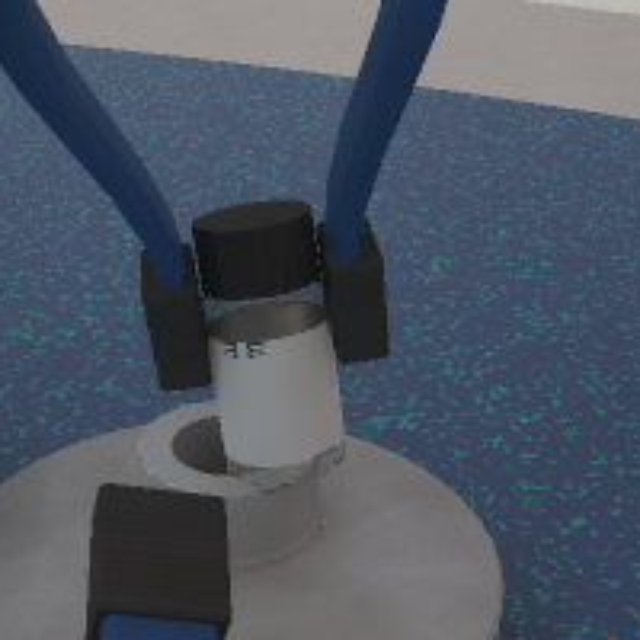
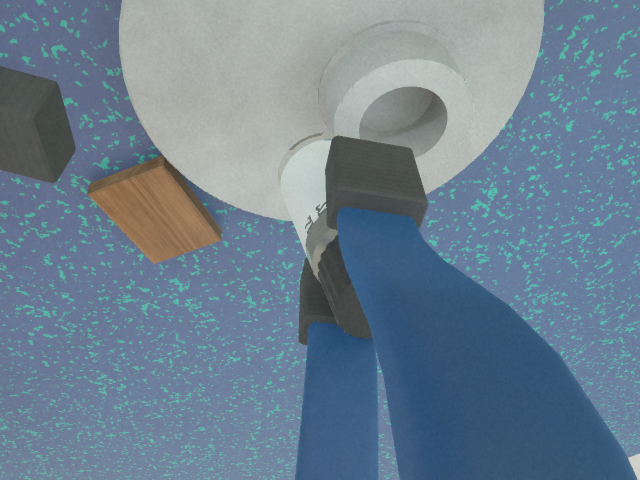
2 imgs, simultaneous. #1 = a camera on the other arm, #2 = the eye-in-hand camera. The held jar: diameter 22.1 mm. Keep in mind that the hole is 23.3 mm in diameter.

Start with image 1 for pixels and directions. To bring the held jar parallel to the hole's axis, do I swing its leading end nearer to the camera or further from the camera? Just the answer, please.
Further
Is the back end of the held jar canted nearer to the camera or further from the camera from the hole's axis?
Further
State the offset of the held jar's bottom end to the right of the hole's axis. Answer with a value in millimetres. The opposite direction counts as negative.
12
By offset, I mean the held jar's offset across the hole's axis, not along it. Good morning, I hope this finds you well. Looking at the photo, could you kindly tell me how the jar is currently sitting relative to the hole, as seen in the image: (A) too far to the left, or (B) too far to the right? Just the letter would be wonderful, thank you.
B
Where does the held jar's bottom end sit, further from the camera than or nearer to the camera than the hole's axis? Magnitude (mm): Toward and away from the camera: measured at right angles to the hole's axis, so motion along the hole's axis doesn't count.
Nearer, 21 mm
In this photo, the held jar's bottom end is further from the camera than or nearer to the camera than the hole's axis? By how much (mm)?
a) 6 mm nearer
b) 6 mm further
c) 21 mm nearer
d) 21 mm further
c
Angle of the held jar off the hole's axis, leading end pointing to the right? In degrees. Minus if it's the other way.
9
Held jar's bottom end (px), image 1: (287, 466)
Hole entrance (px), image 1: (228, 444)
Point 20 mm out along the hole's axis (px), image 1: (228, 357)
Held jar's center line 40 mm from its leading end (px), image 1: (257, 259)
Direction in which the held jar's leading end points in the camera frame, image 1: [0.16, 0.96, 0.24]
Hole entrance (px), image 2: (403, 126)
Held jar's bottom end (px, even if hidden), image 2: (318, 167)
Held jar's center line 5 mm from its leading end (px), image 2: (323, 178)
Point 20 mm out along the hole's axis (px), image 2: (421, 175)
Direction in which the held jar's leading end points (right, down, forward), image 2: [-0.28, -0.62, 0.73]
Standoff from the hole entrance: 8 mm
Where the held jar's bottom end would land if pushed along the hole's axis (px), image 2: (315, 148)
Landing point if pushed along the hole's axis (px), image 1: (286, 502)
